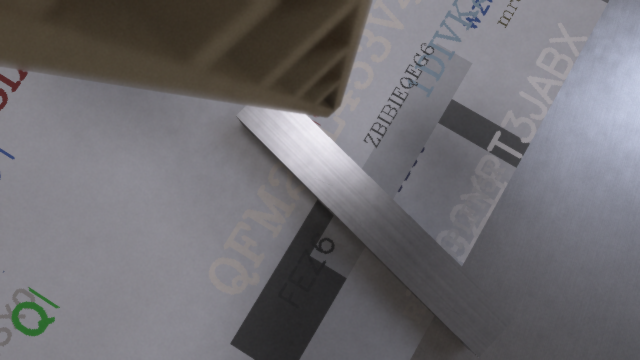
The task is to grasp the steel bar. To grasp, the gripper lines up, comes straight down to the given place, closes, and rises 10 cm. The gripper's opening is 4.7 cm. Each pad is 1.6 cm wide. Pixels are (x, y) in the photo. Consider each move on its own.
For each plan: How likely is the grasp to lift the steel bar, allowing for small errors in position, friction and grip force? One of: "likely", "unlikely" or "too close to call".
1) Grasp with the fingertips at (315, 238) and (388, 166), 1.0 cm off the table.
likely
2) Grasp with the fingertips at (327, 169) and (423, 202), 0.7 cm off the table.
unlikely
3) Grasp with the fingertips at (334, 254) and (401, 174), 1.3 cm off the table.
too close to call
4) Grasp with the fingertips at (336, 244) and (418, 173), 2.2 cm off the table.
unlikely
